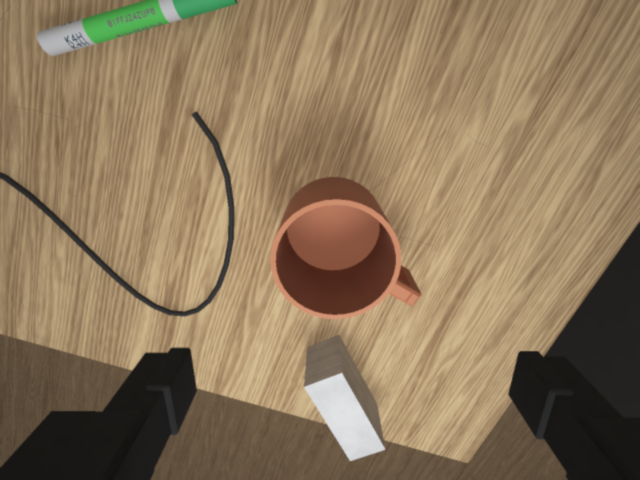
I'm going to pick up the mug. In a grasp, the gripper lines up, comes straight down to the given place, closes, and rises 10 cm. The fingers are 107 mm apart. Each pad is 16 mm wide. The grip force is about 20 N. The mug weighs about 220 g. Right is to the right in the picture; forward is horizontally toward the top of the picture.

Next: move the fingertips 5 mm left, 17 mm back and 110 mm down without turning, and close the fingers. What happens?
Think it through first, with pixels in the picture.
Open fingertips: [249, 272] and [415, 273]
Their height above the table: 86 mm
Way in: clear.
Between the pads: nothing. They close 9 mm short of it.
Answer: The fingers miss it, and close on air.

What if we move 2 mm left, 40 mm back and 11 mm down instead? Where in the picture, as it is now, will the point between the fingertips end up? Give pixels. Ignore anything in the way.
[342, 431]

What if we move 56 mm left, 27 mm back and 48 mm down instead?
[230, 345]

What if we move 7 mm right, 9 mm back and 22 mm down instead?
[364, 351]

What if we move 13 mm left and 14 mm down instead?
[315, 344]
